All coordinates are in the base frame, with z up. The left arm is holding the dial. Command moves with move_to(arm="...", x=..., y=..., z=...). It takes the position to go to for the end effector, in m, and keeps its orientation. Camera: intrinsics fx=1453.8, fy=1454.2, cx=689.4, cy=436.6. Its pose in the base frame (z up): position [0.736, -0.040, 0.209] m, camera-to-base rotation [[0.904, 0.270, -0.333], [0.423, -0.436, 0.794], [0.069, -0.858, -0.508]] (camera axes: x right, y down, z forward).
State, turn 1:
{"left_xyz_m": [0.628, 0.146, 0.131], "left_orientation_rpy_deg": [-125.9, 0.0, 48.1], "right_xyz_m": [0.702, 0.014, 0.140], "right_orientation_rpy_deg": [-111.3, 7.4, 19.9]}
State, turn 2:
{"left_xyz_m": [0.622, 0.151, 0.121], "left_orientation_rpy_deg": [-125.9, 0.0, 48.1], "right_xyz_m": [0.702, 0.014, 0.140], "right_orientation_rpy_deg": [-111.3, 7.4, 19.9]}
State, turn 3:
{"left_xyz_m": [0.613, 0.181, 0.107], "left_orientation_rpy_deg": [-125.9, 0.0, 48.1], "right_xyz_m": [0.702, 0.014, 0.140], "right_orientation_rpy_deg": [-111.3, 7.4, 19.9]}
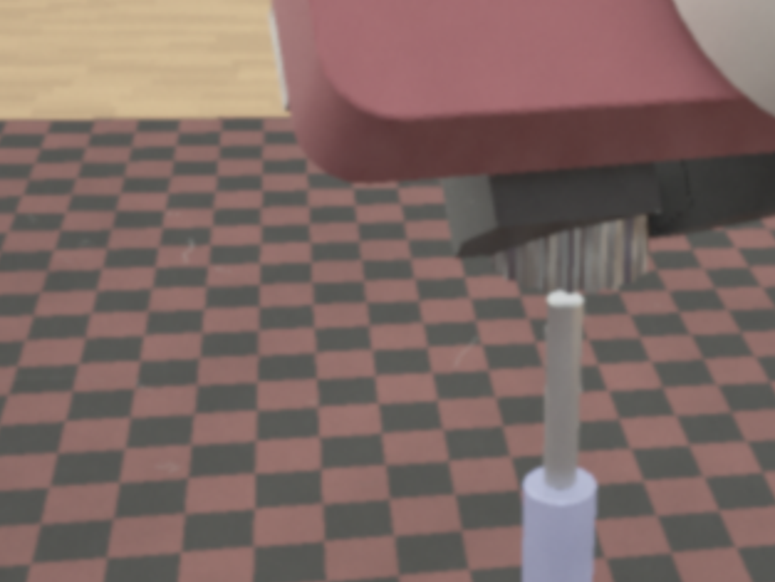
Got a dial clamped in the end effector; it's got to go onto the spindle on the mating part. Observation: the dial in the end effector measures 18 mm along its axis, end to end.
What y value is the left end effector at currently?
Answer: 0.181 m
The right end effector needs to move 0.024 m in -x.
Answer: move_to(arm="right", x=0.678, y=0.014, z=0.140)
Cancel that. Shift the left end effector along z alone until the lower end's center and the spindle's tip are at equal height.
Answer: move_to(arm="left", x=0.613, y=0.181, z=0.097)
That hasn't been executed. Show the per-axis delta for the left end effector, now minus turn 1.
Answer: [-0.015, 0.035, -0.024]
